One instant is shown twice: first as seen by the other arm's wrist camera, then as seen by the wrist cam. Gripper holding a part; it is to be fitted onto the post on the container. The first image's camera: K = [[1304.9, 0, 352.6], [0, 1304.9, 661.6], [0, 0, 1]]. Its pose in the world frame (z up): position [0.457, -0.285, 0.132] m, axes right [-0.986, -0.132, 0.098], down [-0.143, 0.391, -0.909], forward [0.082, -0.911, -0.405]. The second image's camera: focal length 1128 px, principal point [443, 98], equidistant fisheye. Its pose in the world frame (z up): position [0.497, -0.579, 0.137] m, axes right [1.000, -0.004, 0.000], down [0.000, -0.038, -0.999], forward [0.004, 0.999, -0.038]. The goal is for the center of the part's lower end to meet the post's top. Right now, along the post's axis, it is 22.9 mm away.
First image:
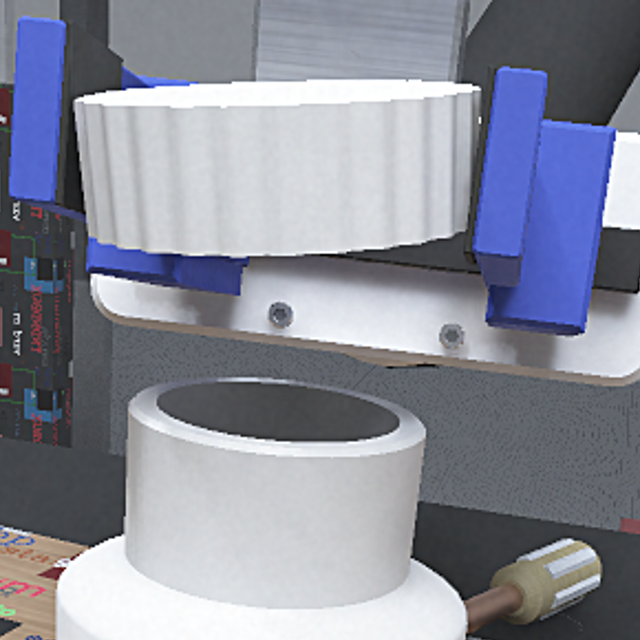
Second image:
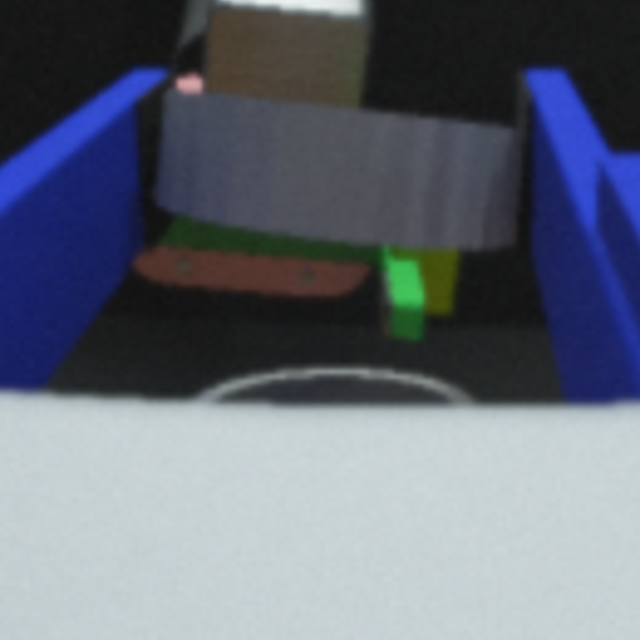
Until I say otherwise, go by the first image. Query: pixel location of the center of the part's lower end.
[284, 223]
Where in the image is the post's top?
[279, 409]
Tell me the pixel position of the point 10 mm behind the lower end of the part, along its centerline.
[279, 130]
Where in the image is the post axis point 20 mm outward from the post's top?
[291, 245]
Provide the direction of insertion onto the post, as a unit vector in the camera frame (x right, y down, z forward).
[-0.10, 0.91, 0.40]
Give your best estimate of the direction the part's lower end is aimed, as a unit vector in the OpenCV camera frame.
[0.02, 0.89, 0.45]
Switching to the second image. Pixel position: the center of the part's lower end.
[334, 221]
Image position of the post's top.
[331, 409]
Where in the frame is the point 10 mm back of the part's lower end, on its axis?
[343, 141]
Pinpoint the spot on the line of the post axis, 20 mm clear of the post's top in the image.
[328, 250]
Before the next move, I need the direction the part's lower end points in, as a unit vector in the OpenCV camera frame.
[-0.11, 0.99, -0.03]
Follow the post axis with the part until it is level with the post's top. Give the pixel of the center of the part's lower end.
[337, 397]
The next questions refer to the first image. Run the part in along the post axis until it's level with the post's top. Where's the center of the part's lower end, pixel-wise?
[269, 418]
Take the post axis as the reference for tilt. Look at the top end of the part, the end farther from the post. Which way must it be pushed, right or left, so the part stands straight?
Right
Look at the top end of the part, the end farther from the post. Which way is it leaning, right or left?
Left
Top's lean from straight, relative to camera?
2° toward the camera.
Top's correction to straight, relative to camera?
2° away from the camera.
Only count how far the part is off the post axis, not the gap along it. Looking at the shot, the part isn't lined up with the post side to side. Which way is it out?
Left
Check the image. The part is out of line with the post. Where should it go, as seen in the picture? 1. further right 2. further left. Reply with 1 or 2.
1
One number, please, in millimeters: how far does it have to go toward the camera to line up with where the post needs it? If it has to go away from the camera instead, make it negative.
-4.7 mm
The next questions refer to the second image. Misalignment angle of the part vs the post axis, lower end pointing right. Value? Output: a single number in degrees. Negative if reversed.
-7
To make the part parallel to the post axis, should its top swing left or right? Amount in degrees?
left, 7°
